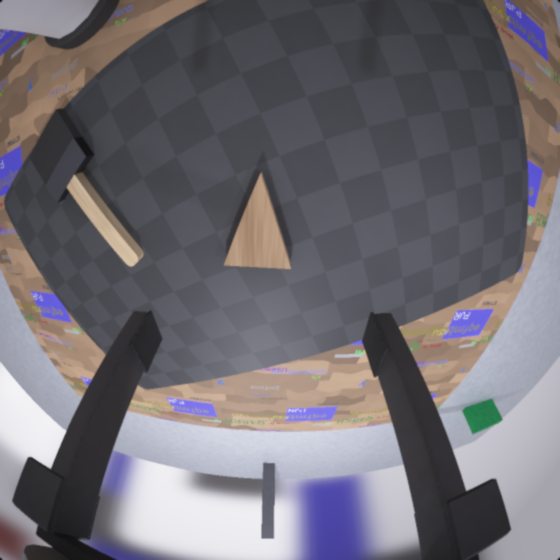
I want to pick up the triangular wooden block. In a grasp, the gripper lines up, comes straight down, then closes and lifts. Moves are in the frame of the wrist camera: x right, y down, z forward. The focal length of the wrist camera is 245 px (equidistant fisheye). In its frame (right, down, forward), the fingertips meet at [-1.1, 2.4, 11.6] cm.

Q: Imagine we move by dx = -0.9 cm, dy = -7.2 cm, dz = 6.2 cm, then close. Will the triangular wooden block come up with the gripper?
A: No.

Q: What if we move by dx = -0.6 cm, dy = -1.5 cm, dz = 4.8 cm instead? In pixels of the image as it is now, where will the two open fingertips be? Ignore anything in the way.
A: [181, 292] and [334, 293]

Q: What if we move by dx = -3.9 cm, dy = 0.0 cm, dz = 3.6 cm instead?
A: [135, 313] and [286, 317]
